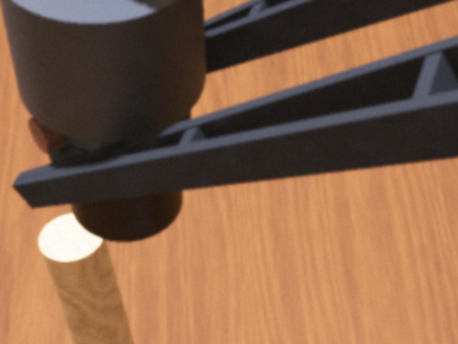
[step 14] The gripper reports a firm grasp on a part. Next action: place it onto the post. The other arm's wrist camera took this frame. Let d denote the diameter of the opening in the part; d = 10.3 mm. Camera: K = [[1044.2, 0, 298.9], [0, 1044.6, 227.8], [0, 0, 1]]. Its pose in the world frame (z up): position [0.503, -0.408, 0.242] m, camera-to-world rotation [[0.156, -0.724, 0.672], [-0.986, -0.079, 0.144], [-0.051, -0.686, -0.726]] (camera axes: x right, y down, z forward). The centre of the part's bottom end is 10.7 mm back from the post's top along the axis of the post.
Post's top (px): (71, 236)
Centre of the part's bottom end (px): (127, 201)
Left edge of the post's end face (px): (39, 245)
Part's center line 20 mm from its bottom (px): (114, 93)
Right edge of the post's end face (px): (102, 228)
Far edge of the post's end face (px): (65, 215)
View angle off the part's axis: 42°
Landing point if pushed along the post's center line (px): (139, 252)
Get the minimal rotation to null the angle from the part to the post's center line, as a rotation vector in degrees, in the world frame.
[-6, 2, 0]
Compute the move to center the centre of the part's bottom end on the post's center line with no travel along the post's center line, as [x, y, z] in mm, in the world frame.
[2.0, 11.1, 0.0]
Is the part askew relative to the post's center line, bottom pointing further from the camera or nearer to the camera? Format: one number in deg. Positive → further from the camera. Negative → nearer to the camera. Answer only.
4
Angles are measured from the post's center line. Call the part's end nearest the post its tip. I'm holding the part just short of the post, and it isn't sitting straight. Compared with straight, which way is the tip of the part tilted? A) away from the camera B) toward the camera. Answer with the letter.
A
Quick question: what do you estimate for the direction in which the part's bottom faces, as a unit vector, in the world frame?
[0.03, 0.10, -0.99]
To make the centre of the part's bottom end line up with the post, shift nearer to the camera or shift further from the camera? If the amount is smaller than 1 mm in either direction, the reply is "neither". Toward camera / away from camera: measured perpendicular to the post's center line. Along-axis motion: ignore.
Further
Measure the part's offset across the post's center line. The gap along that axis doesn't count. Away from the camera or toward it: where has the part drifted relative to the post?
Toward it
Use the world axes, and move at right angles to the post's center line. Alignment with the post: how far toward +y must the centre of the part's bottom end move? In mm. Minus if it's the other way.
11.1
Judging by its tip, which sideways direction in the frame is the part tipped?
Left
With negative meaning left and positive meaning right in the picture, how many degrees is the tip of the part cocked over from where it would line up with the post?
-4°
